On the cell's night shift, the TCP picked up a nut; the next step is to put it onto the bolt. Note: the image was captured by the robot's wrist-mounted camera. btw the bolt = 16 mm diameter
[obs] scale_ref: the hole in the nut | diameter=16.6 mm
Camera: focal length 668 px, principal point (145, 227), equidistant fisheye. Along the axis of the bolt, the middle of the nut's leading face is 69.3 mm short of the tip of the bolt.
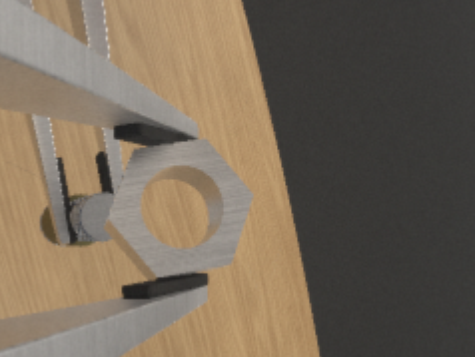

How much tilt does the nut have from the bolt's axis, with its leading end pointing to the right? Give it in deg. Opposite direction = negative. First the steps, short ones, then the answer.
Leading end at (171, 216)
10 mm back along its center line: (179, 209)
If it were straight, that would be at (186, 215)
The difference has a component of 6.8 px to the left
At about 4.72 px/mm, that's 6.8 / 4.72 = 1.4 mm
Its rear end leans asin(1.4 / 10) = 8° that way, so its leading end points to the right
Answer: 8

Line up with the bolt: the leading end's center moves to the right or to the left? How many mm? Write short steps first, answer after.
Leading end at (171, 216), bolt at (103, 216)
Gap along the axis ≈ 69.3 mm
Pushed straight on, it lands at (103, 223)
Its miss has a component of 0.5 px to the right
Scale that way ≈ 3.1 px/mm
Offset = 0.5 / 3.1 = 0.2 mm
Answer: left, 0.2 mm

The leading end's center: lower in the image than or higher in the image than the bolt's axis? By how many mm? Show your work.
Leading end at (171, 216), bolt at (103, 216)
Gap along the axis ≈ 69.3 mm
Pushed straight on, it lands at (103, 223)
Its miss has a component of 6.9 px toward the bottom of the picture
Scale that way ≈ 3.17 px/mm
Offset = 6.9 / 3.17 = 2.2 mm
Answer: lower, 2.2 mm

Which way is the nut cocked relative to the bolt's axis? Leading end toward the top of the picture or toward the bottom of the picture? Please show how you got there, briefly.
Leading end at (171, 216)
10 mm back along its center line: (179, 209)
If it were straight, that would be at (186, 215)
The difference has a component of 5.9 px toward the top of the picture
At about 4.98 px/mm, that's 5.9 / 4.98 = 1.2 mm
Its rear end leans asin(1.2 / 10) = 7° that way, so its leading end points toward the bottom of the picture
Answer: down
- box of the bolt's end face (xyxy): [80, 194, 125, 239]
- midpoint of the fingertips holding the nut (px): (193, 212)
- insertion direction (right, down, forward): [-0.27, 0.02, 0.96]
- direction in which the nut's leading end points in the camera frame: [-0.13, 0.14, 0.98]
